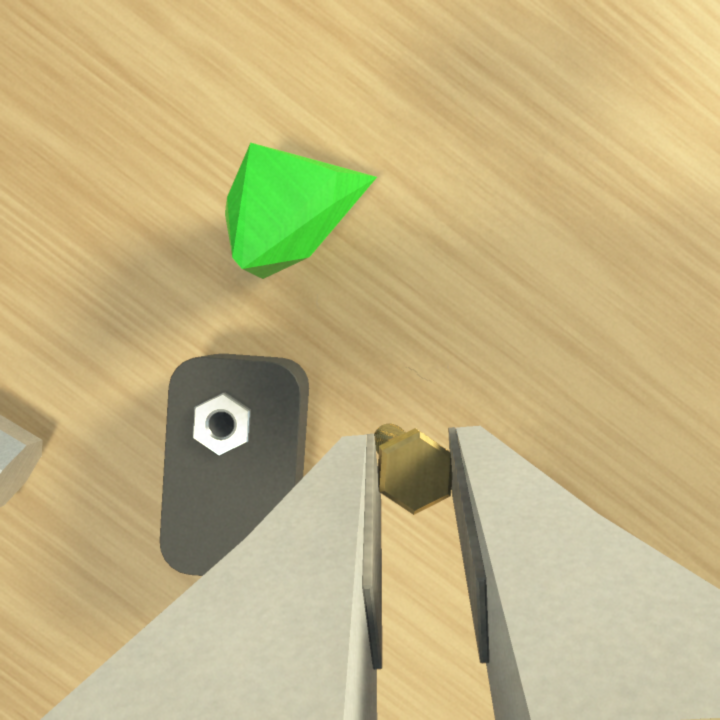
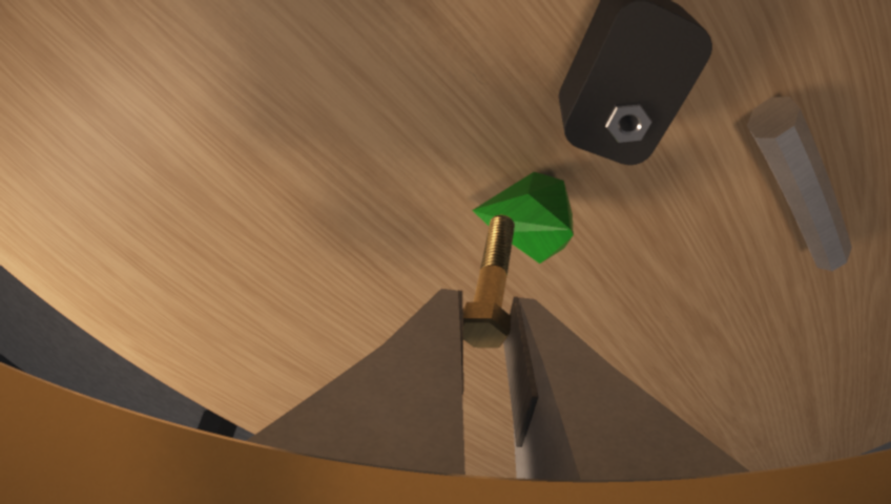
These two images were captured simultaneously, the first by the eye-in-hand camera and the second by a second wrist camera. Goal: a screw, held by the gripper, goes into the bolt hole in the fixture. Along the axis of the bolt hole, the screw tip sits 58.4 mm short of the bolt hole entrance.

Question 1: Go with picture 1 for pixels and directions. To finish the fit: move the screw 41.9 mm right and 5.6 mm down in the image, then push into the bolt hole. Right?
Not yet. That move goes the wrong way. Tilt the screw's back end 5° left, pivoting on its leading end. Shift the screw 41.9 mm left and 5.6 mm down in the image. Then push it straight in.
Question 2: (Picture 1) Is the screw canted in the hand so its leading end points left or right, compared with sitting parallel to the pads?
left
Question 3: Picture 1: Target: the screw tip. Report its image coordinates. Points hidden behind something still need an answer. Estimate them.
(389, 439)
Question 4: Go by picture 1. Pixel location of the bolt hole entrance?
(220, 424)
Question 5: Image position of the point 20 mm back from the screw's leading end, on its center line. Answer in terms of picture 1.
(404, 458)
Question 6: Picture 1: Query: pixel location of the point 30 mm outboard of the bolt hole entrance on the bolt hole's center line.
(191, 444)
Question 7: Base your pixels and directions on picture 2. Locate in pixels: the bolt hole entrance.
(629, 124)
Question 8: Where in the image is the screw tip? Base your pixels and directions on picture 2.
(502, 223)
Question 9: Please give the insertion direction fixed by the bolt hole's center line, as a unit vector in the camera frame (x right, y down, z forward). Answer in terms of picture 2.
[0.11, -0.70, 0.70]
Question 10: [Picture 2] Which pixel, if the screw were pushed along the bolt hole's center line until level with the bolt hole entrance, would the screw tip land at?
(506, 105)
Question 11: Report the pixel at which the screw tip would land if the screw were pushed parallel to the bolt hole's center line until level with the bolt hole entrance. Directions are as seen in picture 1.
(382, 403)
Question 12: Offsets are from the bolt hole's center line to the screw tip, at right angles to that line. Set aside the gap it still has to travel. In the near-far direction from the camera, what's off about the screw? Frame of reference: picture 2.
It's too near the camera.
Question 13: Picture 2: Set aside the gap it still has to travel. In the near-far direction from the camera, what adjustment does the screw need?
Move it farther from the camera.
